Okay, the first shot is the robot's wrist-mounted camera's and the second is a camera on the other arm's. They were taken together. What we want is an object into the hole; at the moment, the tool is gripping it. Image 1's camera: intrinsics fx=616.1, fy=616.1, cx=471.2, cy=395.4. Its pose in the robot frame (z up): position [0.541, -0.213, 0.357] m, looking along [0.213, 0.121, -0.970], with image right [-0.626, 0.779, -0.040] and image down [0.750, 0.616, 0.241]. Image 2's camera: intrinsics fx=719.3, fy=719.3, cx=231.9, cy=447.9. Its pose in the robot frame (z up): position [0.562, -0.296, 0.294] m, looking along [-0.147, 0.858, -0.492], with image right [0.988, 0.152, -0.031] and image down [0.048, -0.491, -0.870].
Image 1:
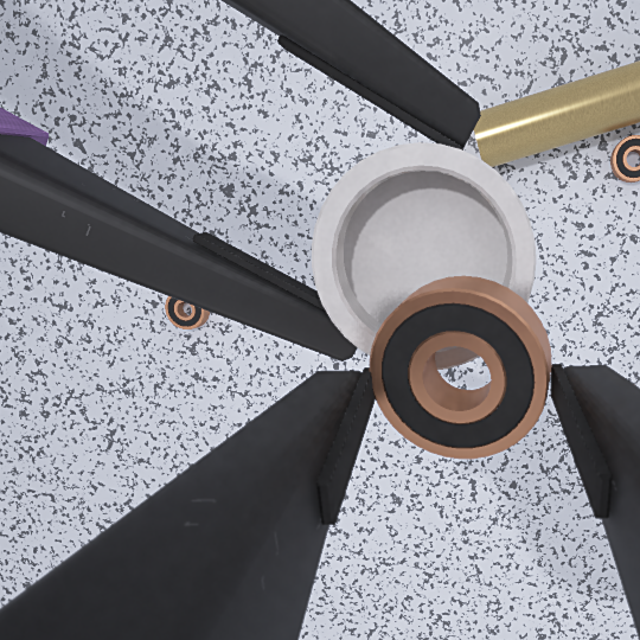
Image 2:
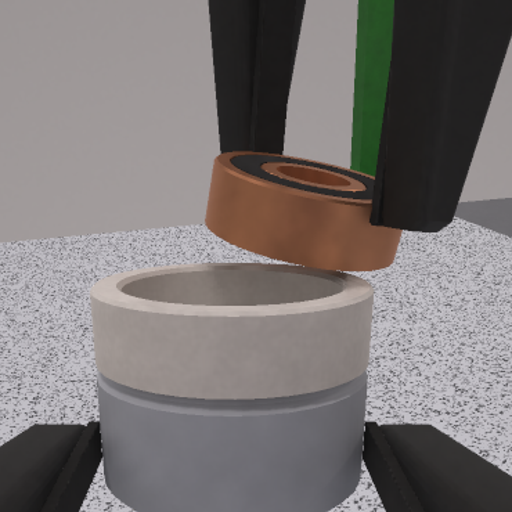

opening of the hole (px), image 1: (424, 263)
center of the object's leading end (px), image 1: (466, 360)
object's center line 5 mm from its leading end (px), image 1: (459, 372)
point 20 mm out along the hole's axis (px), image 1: (420, 286)
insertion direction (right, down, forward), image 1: [-0.05, -0.32, 0.95]
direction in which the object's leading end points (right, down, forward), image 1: [0.17, -0.39, 0.90]
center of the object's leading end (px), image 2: (299, 237)
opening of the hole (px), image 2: (232, 282)
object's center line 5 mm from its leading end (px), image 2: (308, 196)
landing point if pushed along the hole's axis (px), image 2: (298, 267)
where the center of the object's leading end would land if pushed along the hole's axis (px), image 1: (465, 353)

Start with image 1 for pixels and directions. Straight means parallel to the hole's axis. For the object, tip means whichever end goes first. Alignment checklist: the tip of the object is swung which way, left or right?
right

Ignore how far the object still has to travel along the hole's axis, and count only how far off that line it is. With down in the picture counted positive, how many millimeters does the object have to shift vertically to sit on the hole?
-12.8 mm

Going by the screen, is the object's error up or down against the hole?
The error is down on the screen.

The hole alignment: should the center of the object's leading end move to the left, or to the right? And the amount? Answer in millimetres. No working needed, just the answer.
left, 5.6 mm

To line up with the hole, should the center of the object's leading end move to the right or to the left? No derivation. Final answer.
left

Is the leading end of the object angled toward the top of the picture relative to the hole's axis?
yes

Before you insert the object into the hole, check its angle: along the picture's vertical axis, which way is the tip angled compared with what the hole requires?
Up

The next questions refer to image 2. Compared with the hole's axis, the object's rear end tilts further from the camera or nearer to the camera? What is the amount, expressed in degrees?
nearer, 8°

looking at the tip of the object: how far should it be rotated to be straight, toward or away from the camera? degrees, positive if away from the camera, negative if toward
-8°
